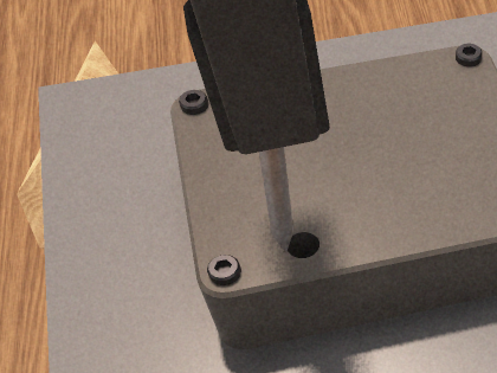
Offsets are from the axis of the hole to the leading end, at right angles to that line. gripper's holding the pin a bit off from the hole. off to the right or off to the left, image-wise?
to the left

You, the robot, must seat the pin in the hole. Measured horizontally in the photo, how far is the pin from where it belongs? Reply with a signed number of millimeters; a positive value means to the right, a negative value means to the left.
-3 mm

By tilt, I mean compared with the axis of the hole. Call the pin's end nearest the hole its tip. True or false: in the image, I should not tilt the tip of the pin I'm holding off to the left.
True

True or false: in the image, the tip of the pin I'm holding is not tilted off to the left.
False

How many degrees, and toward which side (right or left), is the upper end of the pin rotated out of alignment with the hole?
3° to the right

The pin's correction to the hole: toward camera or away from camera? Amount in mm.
Away from camera, 9 mm.

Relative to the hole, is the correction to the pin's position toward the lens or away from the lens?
Away from the lens

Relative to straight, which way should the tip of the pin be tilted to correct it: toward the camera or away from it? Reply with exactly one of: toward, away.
toward

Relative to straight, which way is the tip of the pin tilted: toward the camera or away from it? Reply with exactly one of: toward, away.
away
